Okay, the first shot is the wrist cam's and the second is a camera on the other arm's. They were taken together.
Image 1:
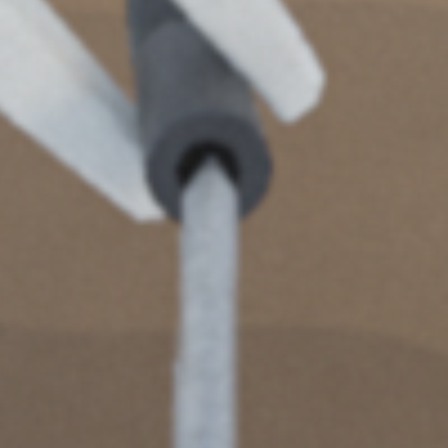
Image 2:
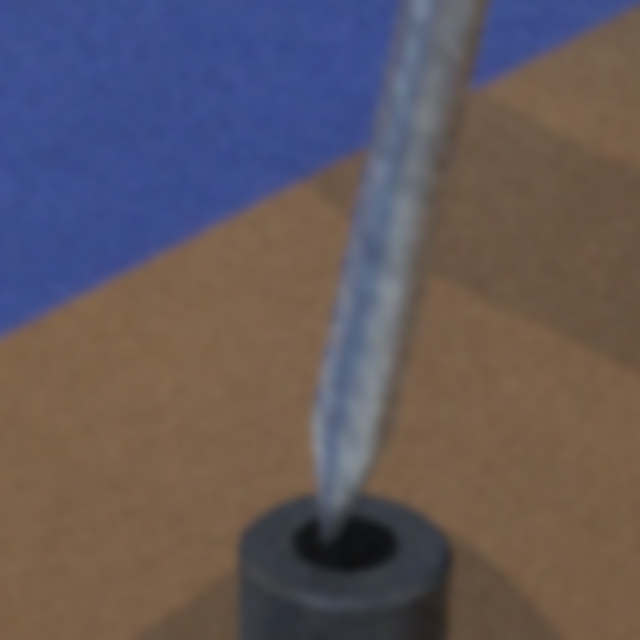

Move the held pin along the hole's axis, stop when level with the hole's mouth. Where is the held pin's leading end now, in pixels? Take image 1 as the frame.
(210, 157)

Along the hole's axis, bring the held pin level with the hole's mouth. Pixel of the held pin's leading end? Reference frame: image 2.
(327, 551)

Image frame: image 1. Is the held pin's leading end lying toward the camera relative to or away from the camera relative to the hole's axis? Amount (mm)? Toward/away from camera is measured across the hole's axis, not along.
toward, 1 mm

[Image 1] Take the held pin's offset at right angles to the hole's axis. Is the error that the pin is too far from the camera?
No

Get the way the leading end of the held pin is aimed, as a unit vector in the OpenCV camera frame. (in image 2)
[-0.18, 0.96, 0.22]

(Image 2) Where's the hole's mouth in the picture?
(345, 542)

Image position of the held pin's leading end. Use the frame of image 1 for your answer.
(211, 160)

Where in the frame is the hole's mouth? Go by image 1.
(208, 170)

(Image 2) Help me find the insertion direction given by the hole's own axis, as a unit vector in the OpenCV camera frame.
[0.00, 0.95, 0.32]

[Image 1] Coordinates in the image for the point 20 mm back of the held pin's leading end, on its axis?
(207, 294)

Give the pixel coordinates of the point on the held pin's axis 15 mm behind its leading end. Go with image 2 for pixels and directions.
(384, 275)

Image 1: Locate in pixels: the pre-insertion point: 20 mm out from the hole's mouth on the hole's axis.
(227, 263)

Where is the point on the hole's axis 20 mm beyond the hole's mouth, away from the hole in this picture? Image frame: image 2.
(352, 196)

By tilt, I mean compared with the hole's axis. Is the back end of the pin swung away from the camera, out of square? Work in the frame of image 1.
Yes

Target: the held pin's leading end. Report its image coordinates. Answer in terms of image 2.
(328, 539)
